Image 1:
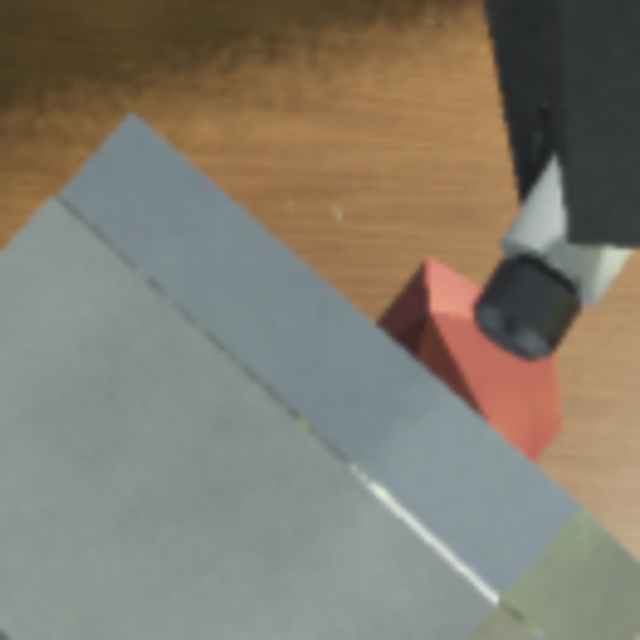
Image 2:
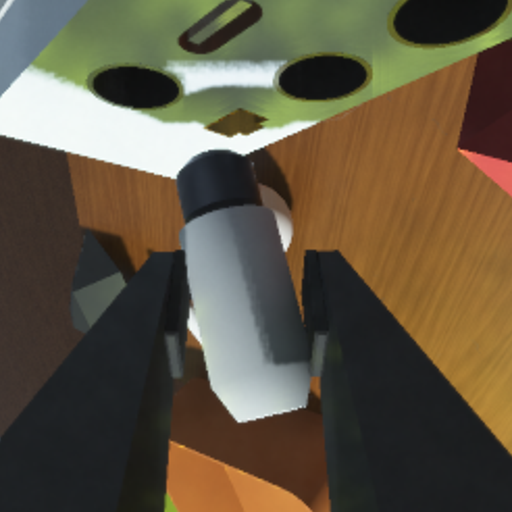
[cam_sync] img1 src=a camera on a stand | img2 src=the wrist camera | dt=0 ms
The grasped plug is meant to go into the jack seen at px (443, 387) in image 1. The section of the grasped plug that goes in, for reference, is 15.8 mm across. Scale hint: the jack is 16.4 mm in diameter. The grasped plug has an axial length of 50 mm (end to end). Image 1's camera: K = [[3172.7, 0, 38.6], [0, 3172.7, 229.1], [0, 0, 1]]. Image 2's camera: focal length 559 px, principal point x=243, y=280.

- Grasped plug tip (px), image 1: x=504, y=342
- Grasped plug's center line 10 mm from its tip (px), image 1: x=535, y=293
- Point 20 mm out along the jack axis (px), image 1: x=526, y=294
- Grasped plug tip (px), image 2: x=211, y=163
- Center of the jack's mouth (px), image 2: x=136, y=88
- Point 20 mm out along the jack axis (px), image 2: x=133, y=188
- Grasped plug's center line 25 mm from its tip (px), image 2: x=239, y=280
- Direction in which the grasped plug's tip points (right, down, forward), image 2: [-0.23, -0.94, 0.25]
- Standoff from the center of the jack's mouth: 12.5 mm
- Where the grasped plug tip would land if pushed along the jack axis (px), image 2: x=211, y=104
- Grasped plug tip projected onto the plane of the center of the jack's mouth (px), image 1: x=453, y=398
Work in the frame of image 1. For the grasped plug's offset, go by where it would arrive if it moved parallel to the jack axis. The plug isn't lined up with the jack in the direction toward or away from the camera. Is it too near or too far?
Too far
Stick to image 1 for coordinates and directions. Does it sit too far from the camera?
Yes.
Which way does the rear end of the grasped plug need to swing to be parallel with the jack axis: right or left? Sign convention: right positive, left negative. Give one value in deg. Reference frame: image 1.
+9
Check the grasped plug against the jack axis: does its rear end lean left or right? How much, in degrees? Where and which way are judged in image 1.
9° left
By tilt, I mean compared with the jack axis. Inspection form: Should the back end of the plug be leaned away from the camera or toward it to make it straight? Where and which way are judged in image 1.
The back end should be leaned 11° toward the camera.
